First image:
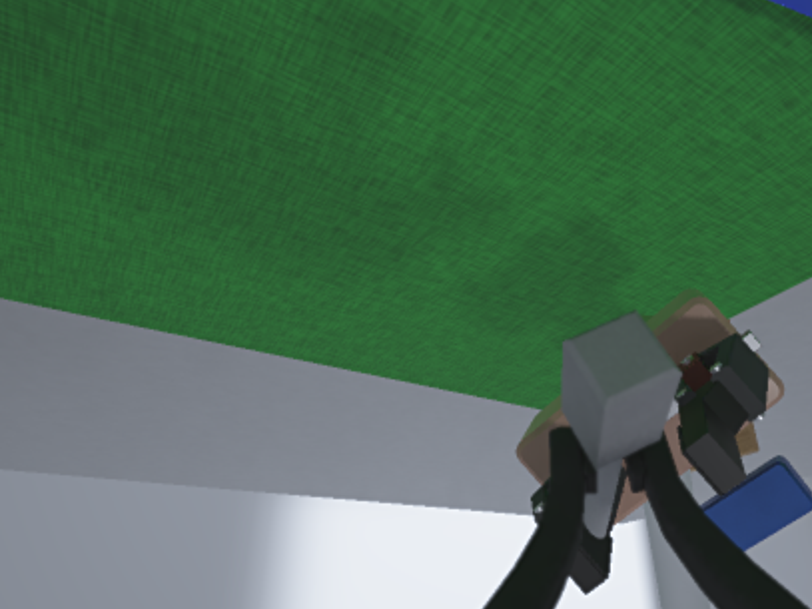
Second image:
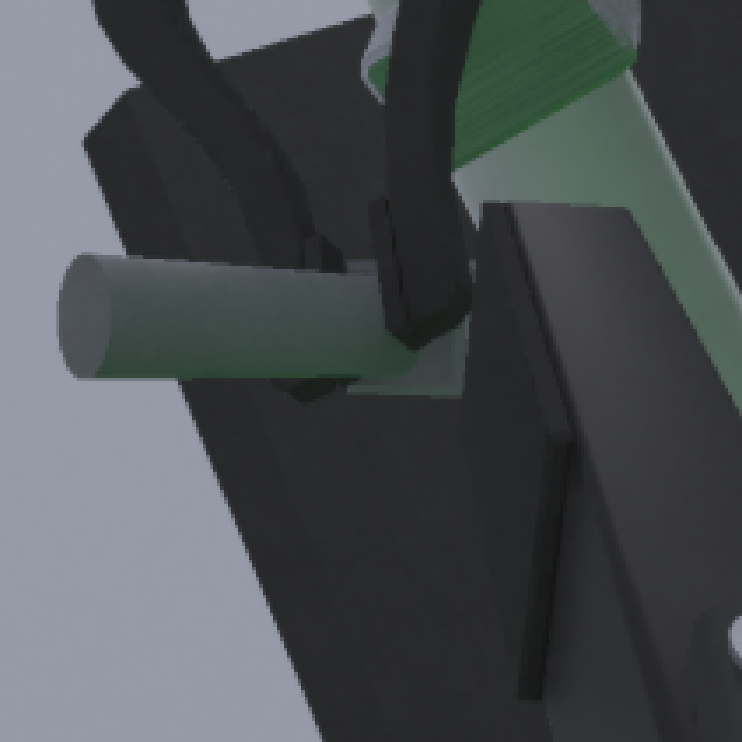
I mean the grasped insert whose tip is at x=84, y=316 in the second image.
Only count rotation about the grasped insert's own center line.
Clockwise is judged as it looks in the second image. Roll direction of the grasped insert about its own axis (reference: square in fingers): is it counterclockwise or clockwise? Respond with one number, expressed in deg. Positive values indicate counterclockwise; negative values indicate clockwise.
-25
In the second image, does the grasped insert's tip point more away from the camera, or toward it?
toward
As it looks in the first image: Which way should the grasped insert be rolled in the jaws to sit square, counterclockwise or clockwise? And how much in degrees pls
clockwise, 25°
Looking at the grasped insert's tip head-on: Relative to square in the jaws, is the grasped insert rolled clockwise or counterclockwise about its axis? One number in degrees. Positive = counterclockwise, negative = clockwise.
-25
